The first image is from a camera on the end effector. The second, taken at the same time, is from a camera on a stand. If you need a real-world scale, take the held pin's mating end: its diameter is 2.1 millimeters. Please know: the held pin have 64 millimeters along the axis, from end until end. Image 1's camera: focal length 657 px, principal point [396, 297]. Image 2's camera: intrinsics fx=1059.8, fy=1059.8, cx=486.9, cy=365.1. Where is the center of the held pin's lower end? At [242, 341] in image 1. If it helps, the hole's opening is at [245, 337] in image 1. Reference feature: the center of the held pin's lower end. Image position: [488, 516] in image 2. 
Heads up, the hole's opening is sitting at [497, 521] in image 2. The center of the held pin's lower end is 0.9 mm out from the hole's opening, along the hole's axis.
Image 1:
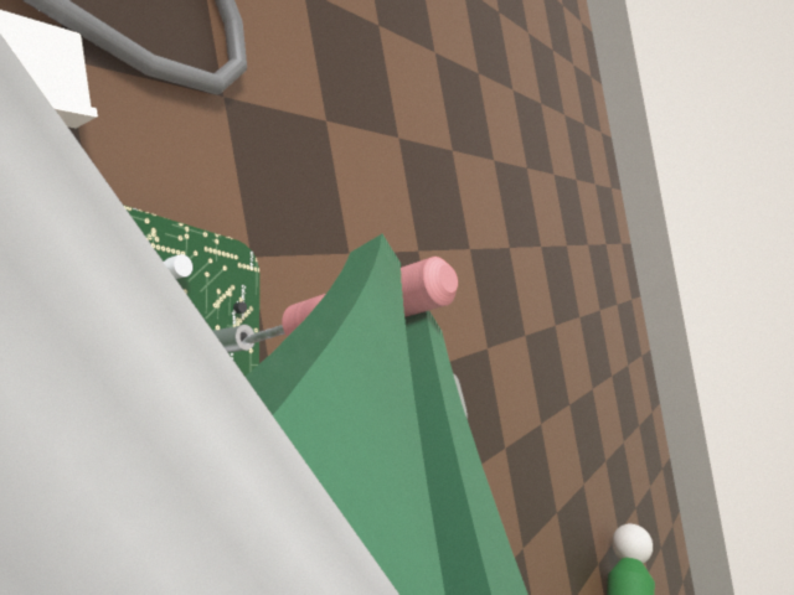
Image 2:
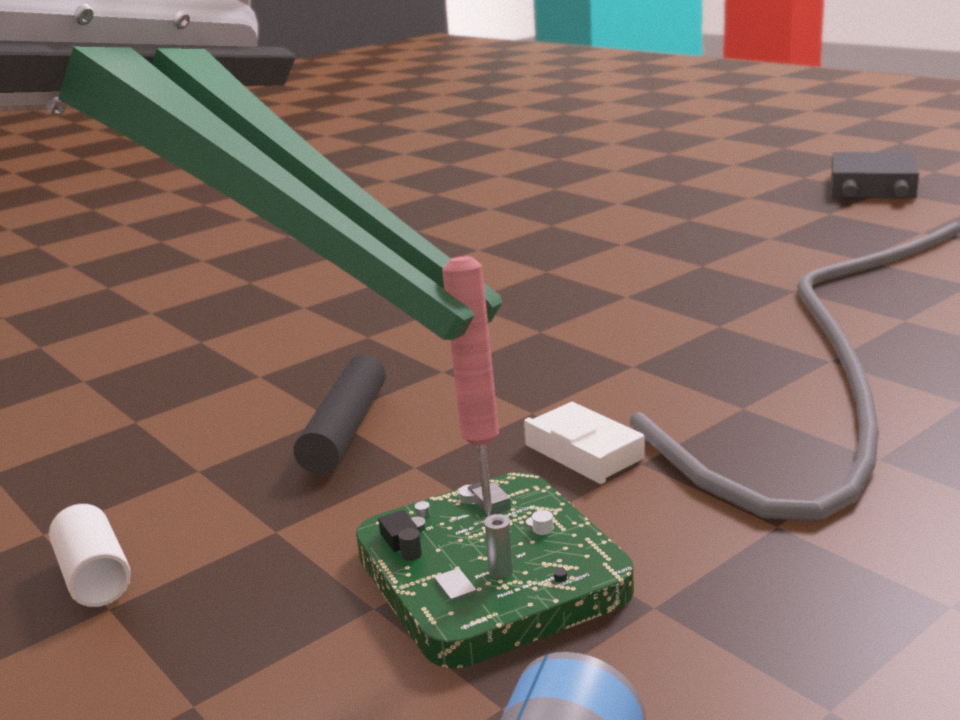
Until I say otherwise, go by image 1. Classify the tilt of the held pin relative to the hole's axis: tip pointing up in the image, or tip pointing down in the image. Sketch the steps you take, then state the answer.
Tip at [242, 341]
50 mm back along its center line: [391, 296]
If it were straight, that would be at [416, 312]
The difference has a component of 19.9 px up in the image
At about 5.07 px/mm, that's 19.9 / 5.07 = 3.9 mm
Its tail end leans asin(3.9 / 50) = 4° that way, so its tip points down in the image
So: down
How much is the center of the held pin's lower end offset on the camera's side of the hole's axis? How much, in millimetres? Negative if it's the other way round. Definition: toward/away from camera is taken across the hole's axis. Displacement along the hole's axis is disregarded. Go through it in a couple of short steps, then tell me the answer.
Image 1: tip at [242, 341], hole at [245, 337]
Image 2: tip at [488, 516], hole at [497, 521]
Let g be the gap along the axis, d the offset away from image 1's camera, and s the offset downward in image 1
s ≈ 1.0 mm
In image 1 it looks -0.8 mm out along the axis: 0.69 g + 0.72 d = -0.8
In image 2 it looks 1.2 mm out along the axis: 0.84 g - 0.43 d - 0.33 s = 1.2
Solving: g = 0.8 mm, d = -1.9 mm
So: 1.9
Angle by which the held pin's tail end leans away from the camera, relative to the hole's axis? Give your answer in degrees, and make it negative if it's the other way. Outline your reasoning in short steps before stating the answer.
If it were straight, the held pin would be seen about 43° from end-on
It's seen about 36° from end-on
Its tail end leans 43 - 36 = 7° closer to the camera, so its tip points farther from the camera
So: -7
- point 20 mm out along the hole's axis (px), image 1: [306, 326]
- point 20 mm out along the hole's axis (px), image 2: [491, 450]
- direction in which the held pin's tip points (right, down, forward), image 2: [0.10, 0.96, 0.27]
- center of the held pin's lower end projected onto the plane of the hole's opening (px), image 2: [489, 519]
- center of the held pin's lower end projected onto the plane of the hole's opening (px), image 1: [240, 342]
